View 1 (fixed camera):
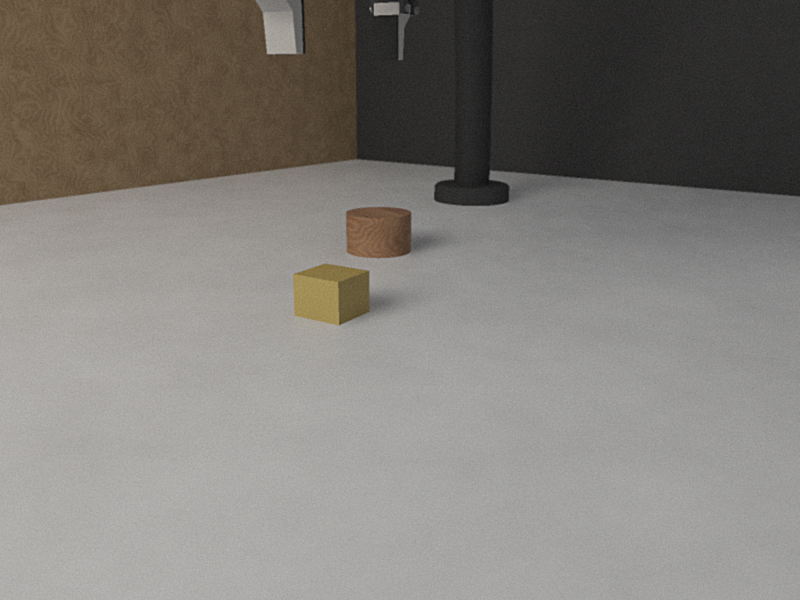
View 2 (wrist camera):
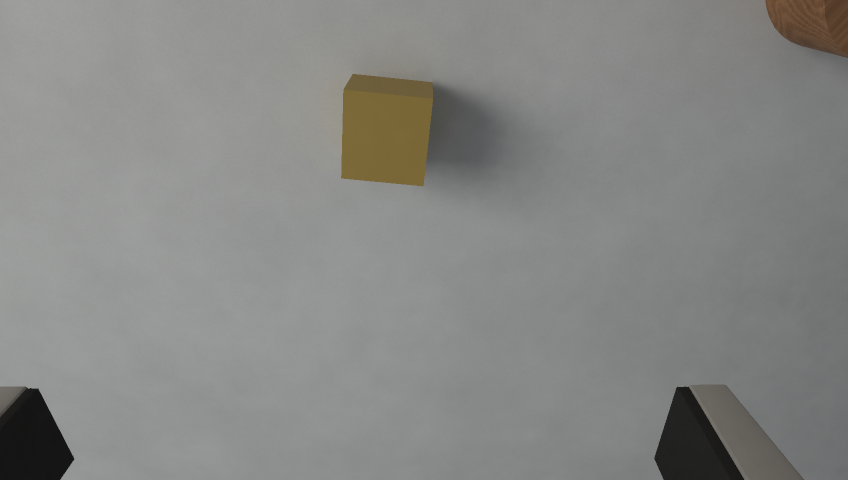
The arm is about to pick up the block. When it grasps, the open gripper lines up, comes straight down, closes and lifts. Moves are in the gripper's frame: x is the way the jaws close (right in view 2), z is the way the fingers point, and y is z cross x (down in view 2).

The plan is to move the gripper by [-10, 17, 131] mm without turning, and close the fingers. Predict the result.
A finger catches its edge, and pushes it aside.
